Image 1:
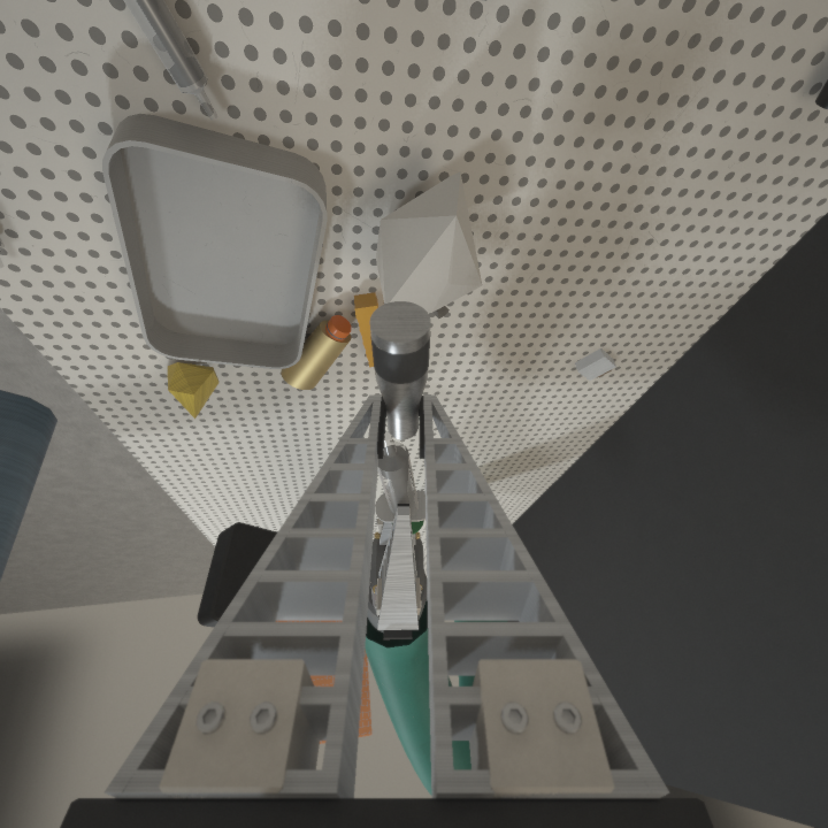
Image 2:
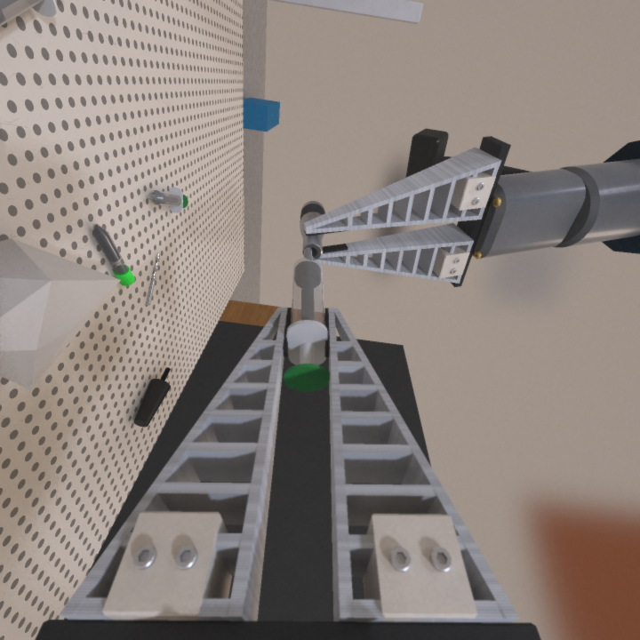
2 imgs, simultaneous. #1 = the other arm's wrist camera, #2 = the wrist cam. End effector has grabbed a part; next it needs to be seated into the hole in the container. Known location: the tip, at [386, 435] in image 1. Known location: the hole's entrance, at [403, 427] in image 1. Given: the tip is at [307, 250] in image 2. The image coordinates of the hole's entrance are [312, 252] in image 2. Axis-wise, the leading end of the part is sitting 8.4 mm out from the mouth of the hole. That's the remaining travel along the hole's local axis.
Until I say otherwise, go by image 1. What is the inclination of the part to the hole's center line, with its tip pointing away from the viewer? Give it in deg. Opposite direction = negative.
1

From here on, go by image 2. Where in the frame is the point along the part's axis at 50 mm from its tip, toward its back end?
[307, 324]

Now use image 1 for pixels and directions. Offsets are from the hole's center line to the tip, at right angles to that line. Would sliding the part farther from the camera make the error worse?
Yes

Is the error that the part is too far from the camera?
Yes

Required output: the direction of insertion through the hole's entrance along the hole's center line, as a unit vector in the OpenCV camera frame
[0.01, -0.59, -0.81]

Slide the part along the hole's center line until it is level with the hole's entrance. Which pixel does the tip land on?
[385, 422]

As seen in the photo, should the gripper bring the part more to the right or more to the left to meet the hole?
It should bring it more to the right.

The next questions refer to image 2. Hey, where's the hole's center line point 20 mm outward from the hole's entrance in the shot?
[311, 273]

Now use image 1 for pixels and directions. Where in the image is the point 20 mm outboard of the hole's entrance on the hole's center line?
[403, 456]

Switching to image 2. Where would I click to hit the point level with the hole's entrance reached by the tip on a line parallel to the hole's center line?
[308, 242]

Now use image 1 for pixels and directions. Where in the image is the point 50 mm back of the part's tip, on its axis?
[401, 496]

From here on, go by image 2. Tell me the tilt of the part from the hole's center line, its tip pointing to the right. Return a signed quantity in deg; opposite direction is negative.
-1

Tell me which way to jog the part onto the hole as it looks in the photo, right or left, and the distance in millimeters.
Right, 2.3 millimeters

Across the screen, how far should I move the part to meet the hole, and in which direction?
2.3 mm to the right
